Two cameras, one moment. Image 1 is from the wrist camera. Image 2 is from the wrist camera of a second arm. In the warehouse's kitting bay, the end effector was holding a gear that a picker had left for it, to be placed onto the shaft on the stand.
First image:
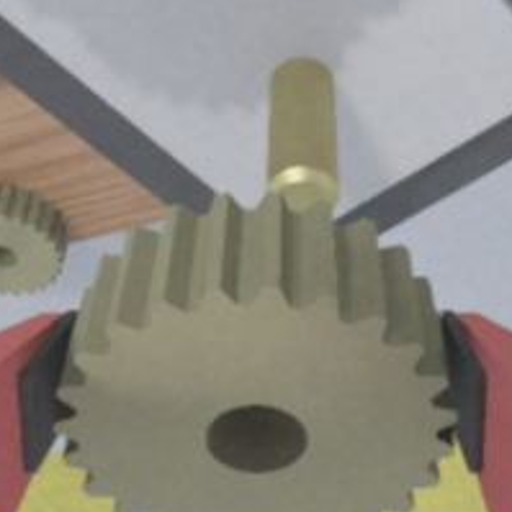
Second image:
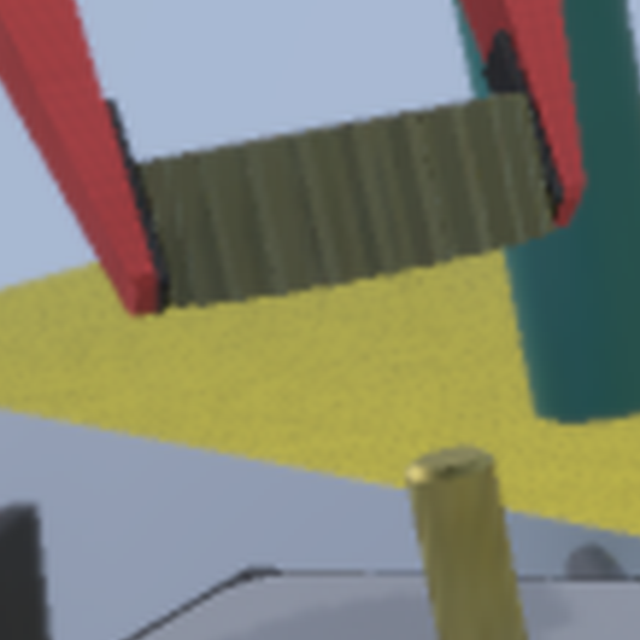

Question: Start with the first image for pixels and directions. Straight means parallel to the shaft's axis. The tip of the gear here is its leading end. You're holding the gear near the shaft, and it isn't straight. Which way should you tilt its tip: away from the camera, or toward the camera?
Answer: toward
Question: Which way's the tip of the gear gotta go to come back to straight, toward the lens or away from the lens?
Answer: Toward
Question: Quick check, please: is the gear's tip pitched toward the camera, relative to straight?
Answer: No
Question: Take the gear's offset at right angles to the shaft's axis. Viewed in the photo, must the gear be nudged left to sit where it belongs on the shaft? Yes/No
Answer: No
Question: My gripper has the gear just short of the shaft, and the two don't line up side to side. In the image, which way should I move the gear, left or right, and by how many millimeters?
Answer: Right, 5 mm
